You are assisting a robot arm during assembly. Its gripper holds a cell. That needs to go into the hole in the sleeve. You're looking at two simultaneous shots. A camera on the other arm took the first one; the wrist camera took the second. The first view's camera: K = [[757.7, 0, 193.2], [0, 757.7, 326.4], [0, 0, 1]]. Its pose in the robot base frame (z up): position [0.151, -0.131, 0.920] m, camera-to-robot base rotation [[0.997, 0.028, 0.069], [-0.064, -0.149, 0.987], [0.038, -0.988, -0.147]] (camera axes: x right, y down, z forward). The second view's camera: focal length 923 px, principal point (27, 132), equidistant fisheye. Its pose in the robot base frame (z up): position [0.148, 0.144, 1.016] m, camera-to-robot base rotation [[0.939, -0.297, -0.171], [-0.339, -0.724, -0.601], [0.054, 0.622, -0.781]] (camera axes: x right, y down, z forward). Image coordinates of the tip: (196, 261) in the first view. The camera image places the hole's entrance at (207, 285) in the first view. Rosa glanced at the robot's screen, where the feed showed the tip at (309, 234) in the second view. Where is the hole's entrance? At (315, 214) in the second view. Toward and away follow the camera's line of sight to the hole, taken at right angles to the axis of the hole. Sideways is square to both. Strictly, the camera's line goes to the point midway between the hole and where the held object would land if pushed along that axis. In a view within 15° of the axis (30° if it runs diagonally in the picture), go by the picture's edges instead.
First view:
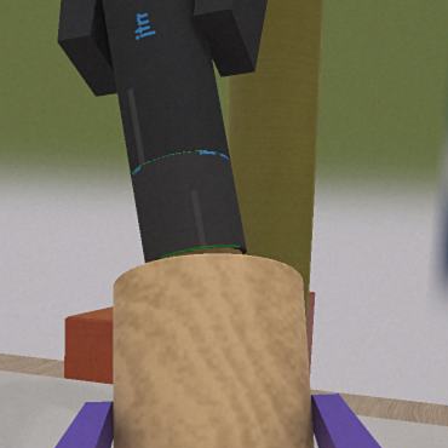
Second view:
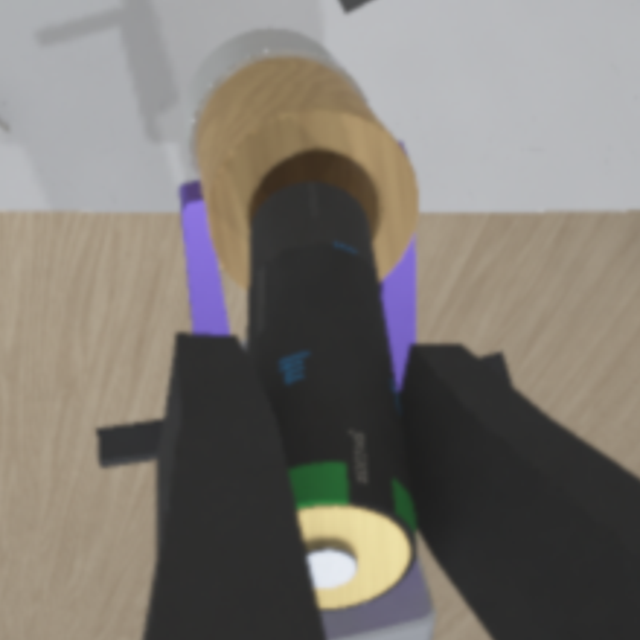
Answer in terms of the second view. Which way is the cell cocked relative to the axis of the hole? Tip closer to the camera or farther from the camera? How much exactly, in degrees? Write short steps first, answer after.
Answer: Tip at (309, 234)
50 mm back along its center line: (322, 439)
If it were straight, that would be at (371, 393)
The difference has a component of 27.4 px farther from the camera
At about 6.23 px/mm, that's 27.4 / 6.23 = 4.4 mm
Its back end leans asin(4.4 / 50) = 5° that way, so its tip points closer to the camera
Final answer: 5° closer

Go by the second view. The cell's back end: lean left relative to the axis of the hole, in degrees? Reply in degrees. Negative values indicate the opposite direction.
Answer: 9

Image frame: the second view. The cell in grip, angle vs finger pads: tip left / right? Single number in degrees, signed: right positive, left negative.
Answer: 9

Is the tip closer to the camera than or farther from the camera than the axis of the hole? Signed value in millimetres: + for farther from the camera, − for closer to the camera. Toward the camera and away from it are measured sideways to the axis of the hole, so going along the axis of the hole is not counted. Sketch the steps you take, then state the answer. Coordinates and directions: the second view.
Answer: The second view: tip at (309, 234), hole at (315, 214)
The first view: tip at (196, 261), hole at (207, 285)
Let g be the gap along the axis, d the offset away from the second view's camera, and s the offset to the right in the second view
s ≈ -2.3 mm
In the second view it looks 2.7 mm out along the axis: 0.41 g + 0.91 d + 0.02 s = 2.7
In the first view it looks 5.0 mm out along the axis: 0.95 g + 0.3 d - 0.07 s = 5.0
Solving: g = 4.8 mm, d = 0.8 mm
Final answer: 0.8
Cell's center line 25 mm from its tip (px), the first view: (176, 146)
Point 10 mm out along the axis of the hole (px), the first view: (206, 239)
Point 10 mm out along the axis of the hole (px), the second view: (325, 236)
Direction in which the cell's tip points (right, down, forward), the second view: [0.22, -0.43, 0.88]
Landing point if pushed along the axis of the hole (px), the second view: (305, 223)
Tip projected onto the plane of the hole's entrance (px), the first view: (197, 284)

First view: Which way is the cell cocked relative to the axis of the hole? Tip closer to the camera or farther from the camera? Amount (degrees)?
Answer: 7° farther

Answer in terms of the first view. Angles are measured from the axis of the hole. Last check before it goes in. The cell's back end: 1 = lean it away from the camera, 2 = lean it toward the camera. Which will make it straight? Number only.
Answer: 1

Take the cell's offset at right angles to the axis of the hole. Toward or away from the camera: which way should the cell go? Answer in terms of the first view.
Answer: Away from the camera

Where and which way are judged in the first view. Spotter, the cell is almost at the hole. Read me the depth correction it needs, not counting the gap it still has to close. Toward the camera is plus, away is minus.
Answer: -1.4 mm
